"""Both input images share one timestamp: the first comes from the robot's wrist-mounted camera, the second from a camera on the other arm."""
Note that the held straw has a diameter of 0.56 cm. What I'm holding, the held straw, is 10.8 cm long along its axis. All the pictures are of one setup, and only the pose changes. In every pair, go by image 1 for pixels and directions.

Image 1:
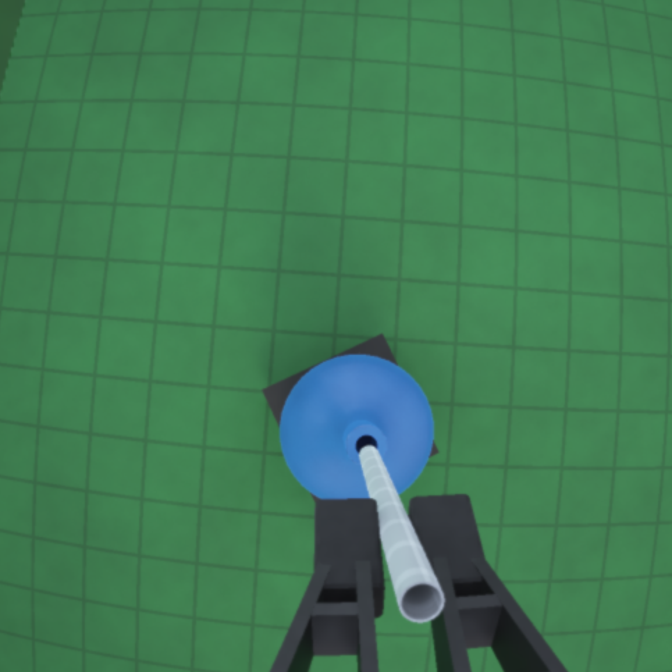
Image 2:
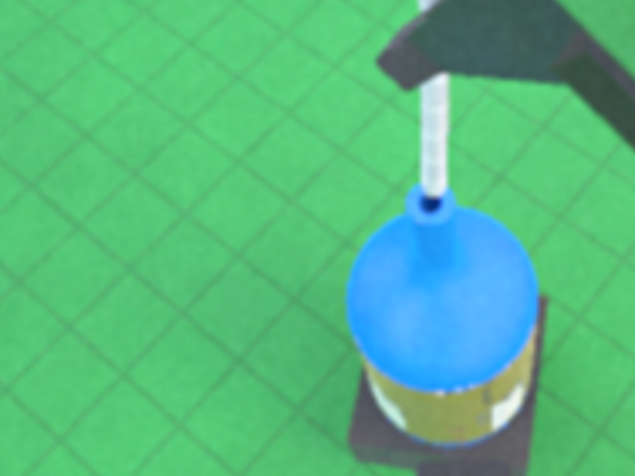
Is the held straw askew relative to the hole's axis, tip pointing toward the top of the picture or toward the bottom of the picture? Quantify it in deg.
Up, 4°

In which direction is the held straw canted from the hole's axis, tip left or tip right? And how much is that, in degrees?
0°
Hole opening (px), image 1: [366, 445]
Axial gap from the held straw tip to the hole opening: 10.8 mm

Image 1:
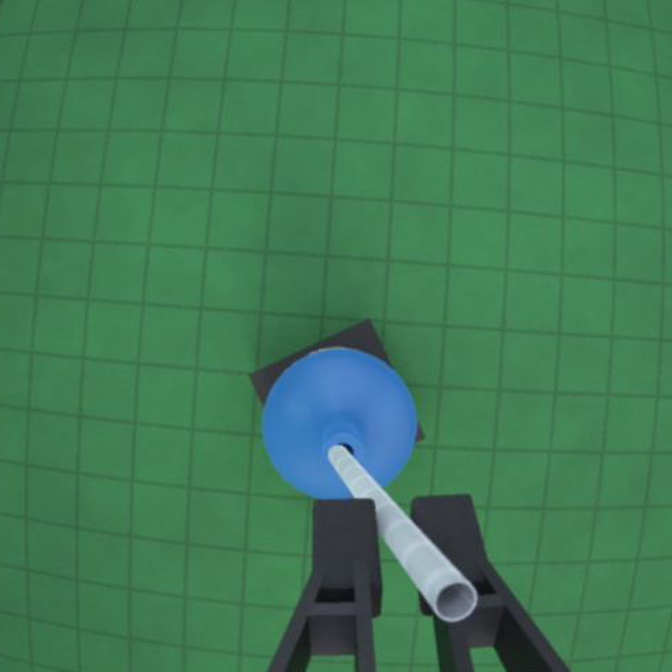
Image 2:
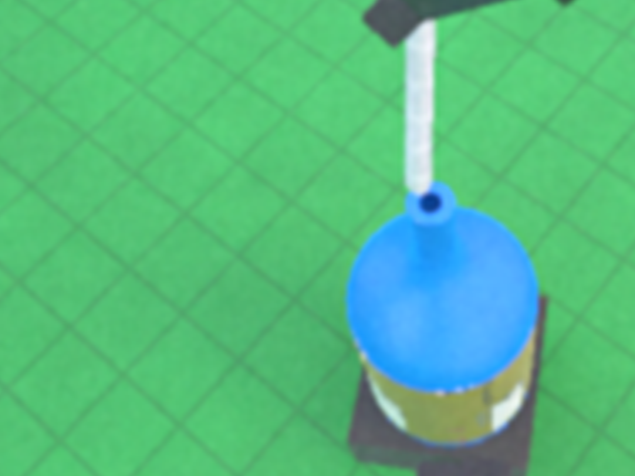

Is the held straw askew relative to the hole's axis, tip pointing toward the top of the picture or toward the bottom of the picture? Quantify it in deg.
0°

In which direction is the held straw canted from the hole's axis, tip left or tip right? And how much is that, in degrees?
Left, 7°
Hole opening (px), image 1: [343, 453]
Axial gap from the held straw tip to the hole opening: 11.3 mm

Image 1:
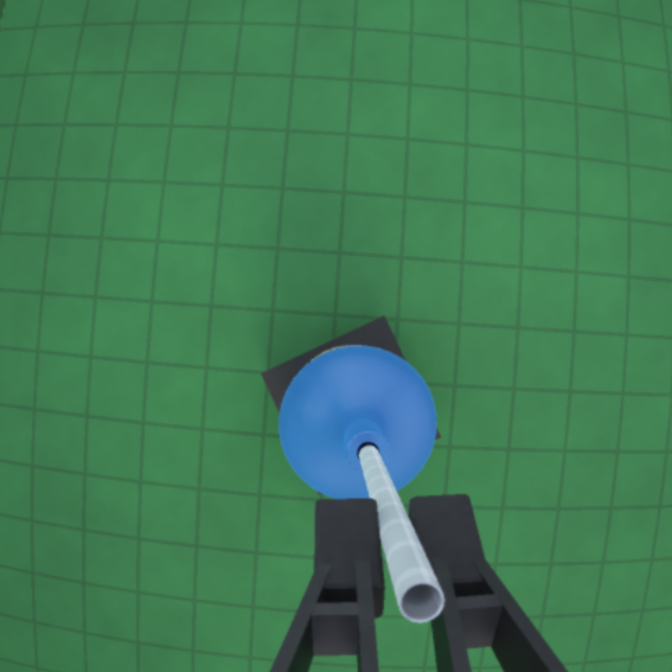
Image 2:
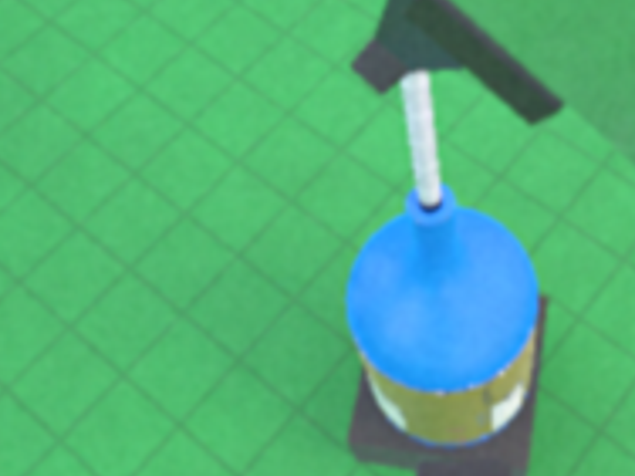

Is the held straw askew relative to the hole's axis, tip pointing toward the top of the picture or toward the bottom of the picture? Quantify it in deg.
0°

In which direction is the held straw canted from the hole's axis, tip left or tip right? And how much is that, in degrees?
0°
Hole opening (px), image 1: [368, 452]
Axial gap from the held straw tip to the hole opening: 4.4 mm
